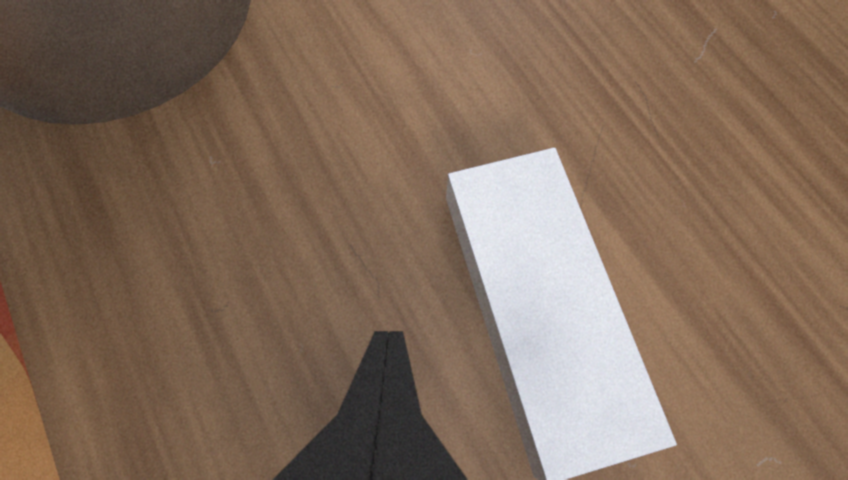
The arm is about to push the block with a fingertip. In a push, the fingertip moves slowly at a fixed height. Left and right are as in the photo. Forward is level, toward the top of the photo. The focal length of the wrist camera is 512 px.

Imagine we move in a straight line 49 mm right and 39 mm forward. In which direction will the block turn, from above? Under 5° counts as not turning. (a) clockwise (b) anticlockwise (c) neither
a

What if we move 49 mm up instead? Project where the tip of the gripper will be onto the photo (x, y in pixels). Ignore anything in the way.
(375, 312)

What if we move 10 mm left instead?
(354, 346)

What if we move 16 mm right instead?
(444, 346)
